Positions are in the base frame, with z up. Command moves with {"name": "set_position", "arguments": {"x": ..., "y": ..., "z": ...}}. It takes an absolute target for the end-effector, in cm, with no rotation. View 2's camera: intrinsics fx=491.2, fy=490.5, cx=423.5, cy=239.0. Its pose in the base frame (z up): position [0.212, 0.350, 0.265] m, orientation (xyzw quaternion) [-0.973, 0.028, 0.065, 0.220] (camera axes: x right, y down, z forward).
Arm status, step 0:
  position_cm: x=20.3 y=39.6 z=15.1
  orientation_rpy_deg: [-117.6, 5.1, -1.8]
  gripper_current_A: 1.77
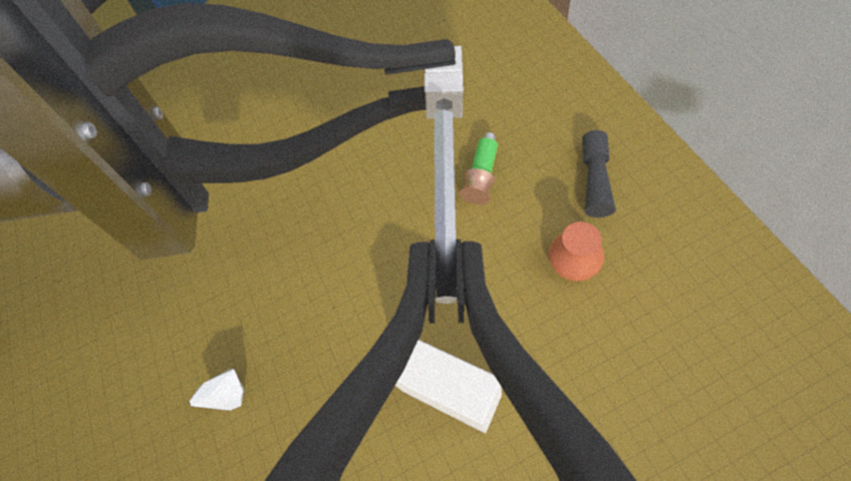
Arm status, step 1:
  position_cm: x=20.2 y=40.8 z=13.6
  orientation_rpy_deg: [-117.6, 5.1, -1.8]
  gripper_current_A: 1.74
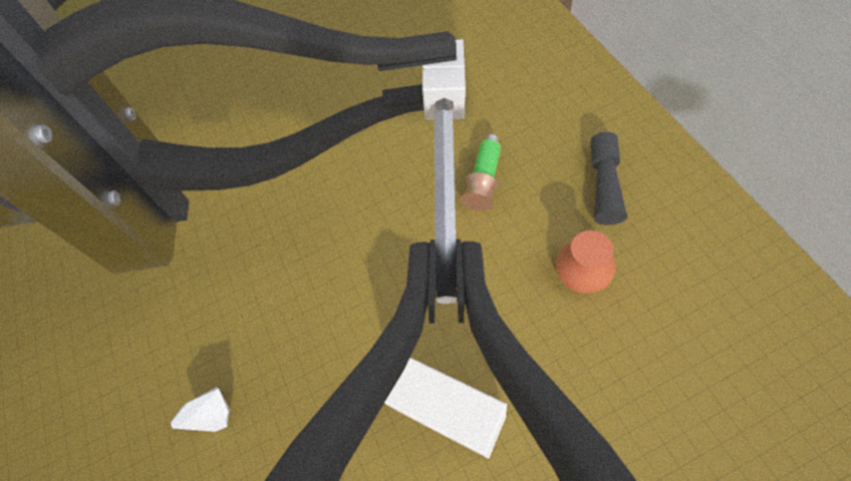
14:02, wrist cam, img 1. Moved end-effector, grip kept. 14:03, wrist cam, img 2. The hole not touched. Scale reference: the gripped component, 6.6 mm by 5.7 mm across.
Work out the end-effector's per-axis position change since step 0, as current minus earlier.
x=-0.1 y=1.2 z=-1.5
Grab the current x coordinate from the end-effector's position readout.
20.2 cm
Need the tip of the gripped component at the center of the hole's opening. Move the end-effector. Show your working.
Now at x=20.2 y=40.8 z=13.6
Move by x=0.0 y=0.6 z=-0.2
x: 20.2 + 0.0 = 20.2
y: 40.8 + 0.6 = 41.4
z: 13.6 - 0.2 = 13.4
Answer: {"name": "set_position", "arguments": {"x": 20.2, "y": 41.4, "z": 13.4}}
